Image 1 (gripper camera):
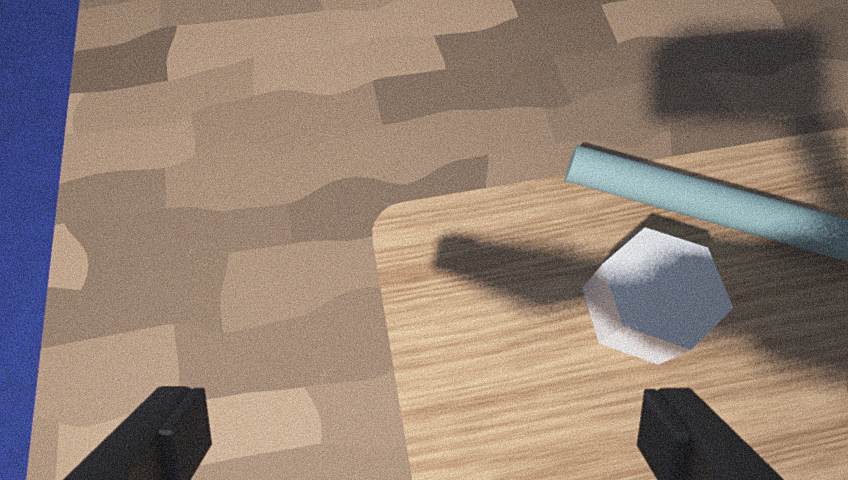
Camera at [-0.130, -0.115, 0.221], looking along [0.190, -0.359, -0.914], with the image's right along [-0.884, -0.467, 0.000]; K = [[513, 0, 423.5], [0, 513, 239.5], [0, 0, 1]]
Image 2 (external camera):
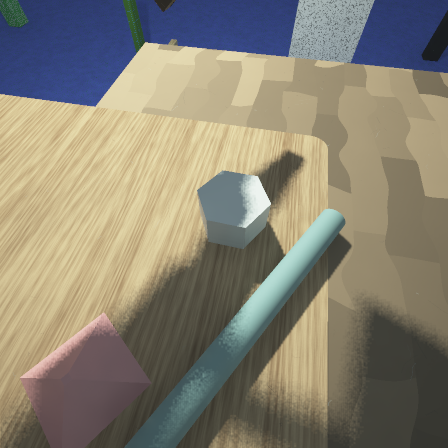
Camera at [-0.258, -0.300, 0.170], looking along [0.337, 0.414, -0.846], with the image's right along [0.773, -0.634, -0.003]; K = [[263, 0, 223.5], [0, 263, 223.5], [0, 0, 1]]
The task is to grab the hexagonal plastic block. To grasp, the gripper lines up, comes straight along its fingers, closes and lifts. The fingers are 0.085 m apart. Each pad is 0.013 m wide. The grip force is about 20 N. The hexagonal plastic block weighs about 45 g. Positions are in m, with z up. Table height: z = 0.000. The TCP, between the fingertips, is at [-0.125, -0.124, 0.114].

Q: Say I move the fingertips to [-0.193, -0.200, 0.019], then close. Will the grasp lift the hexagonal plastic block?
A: No

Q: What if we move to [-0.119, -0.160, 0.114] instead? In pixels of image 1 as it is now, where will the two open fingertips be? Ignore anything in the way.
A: [288, 253] and [665, 254]
